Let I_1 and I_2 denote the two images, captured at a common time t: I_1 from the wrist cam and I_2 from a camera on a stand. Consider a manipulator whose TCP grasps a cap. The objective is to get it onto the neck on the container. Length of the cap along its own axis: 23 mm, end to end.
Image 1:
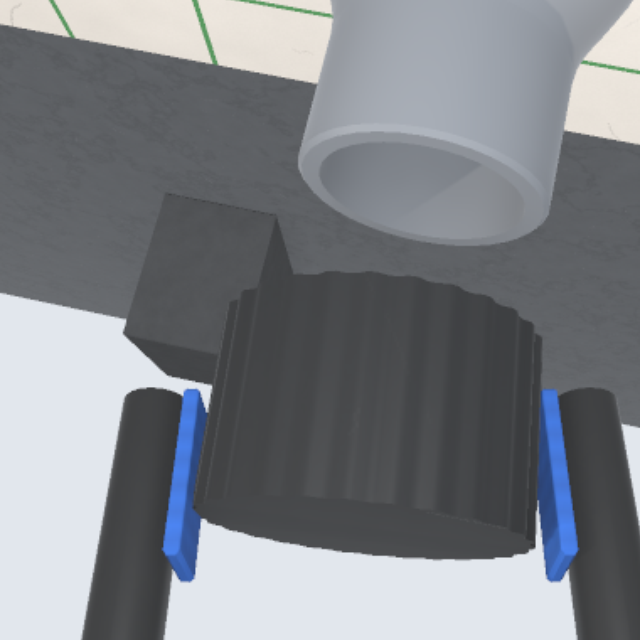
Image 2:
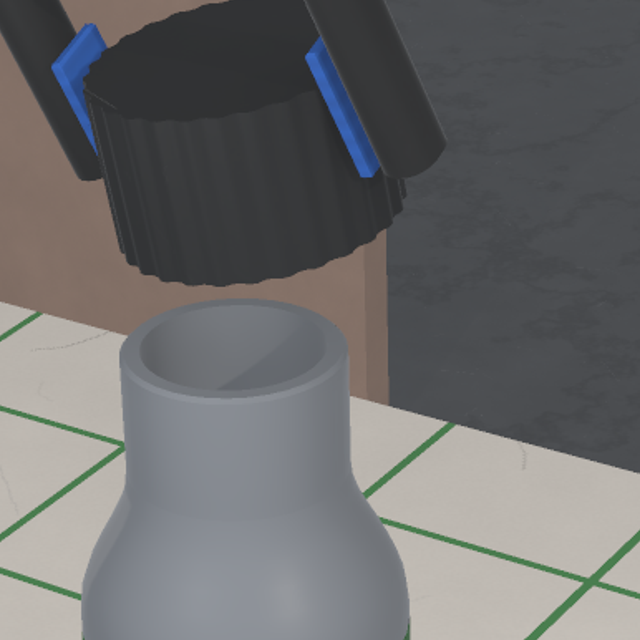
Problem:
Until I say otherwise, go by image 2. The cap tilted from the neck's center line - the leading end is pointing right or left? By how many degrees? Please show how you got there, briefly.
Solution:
Leading end at (261, 215)
20 mm back along its center line: (232, 76)
If it were straight, that would be at (256, 72)
The difference has a component of 23.7 px left
At about 7.92 px/mm, that's 23.7 / 7.92 = 3.0 mm
Its tail end leans asin(3.0 / 20) = 9° that way, so its leading end points right
So: 9° right
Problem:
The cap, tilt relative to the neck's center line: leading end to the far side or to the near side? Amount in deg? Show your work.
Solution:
Leading end at (261, 215)
20 mm back along its center line: (232, 76)
If it were straight, that would be at (256, 72)
The difference has a component of 1.2 px to the near side
At about 2.96 px/mm, that's 1.2 / 2.96 = 0.4 mm
Its tail end leans asin(0.4 / 20) = 1° that way, so its leading end points to the far side
So: 1° to the far side
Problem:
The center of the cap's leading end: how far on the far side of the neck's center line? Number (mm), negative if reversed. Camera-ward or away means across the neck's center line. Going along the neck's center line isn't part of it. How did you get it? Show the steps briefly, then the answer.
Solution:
Image 2: leading end at (261, 215), neck at (233, 346)
Image 1: leading end at (382, 339), neck at (420, 195)
Let g be the gap along the axis, d the offset away from image 2's camera, and s the offset to the right in image 2
s ≈ 4.4 mm
In image 2 it looks 16.8 mm out along the axis: 0.89 g + 0.45 d = 16.8
In image 1 it looks -0.7 mm across the axis (right is positive): 0.6 d - 0.8 s = -0.7
Solving: g = 16.5 mm, d = 4.7 mm
So: 4.7
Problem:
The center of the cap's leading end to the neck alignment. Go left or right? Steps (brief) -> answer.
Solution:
Leading end at (261, 215), neck at (233, 346)
Gap along the axis ≈ 16.5 mm
Pushed straight on, it lands at (266, 329)
Its miss has a component of 33.8 px right
Scale that way ≈ 7.62 px/mm
Offset = 33.8 / 7.62 = 4.4 mm
So: Left
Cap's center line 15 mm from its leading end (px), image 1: (369, 462)
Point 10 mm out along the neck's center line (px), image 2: (230, 278)
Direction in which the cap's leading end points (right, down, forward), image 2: [0.22, 0.86, 0.47]
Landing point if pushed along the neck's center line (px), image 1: (410, 214)
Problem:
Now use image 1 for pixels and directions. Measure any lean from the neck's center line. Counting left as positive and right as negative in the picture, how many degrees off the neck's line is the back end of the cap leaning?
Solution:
-6°
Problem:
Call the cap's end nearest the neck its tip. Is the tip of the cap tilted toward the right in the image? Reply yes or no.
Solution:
no
